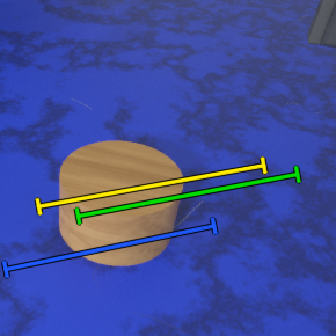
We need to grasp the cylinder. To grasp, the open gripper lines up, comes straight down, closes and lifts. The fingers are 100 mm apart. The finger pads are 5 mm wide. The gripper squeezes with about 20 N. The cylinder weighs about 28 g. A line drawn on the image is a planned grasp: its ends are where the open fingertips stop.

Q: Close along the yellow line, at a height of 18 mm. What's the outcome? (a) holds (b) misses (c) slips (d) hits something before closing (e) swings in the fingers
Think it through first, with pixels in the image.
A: Open fingertips: (38, 206) and (263, 165)
Way in: clear.
The fingers overlap it by 9 mm from their tips.
Width at the pads: 47 mm
Once gripped, the pads press on it head-on.
Weight: about 28 g
Center of mass: (118, 200), 1 mm horizontally from the middle of where it's gripped
The pads can hold that.
Answer: a
